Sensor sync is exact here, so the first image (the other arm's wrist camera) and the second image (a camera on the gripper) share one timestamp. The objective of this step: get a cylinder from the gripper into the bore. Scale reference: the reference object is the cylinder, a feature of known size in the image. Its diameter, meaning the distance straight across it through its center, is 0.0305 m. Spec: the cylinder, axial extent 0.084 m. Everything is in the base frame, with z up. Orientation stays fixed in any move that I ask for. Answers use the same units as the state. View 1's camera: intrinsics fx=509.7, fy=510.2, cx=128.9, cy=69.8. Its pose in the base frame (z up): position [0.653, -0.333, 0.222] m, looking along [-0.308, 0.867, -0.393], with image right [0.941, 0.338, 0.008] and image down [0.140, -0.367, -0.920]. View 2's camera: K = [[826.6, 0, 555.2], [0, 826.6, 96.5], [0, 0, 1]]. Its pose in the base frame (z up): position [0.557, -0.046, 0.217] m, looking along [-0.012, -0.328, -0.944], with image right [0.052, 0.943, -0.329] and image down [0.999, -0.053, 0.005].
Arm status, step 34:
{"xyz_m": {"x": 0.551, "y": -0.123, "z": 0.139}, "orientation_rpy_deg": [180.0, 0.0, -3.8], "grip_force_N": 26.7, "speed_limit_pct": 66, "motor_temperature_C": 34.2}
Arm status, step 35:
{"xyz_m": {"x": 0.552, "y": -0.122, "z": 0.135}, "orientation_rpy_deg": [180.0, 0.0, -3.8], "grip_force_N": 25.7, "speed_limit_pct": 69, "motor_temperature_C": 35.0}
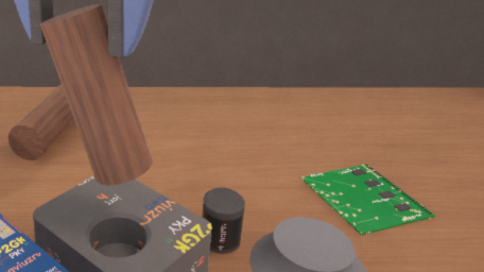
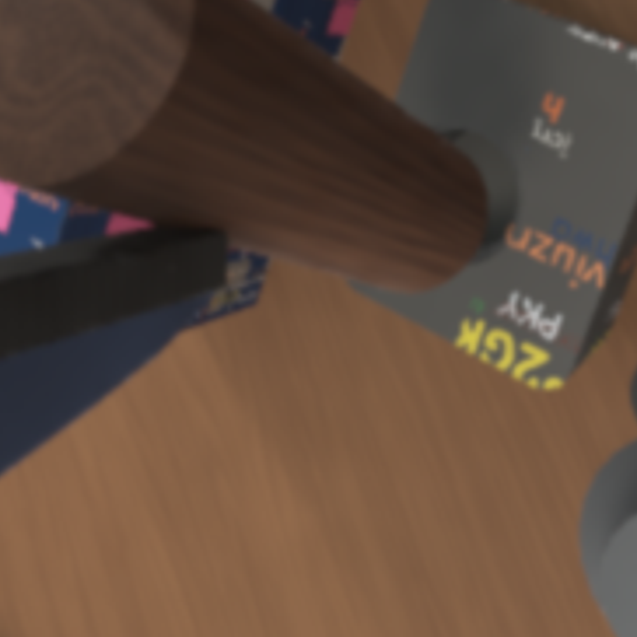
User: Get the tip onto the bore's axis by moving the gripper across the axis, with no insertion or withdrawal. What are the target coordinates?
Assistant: {"x": 0.552, "y": -0.130, "z": 0.135}
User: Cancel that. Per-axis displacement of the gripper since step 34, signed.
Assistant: {"x": 0.001, "y": 0.001, "z": -0.004}
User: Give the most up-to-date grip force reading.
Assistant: 25.7 N
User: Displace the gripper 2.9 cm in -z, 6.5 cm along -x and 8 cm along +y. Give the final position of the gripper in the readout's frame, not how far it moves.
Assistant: {"x": 0.487, "y": -0.042, "z": 0.106}
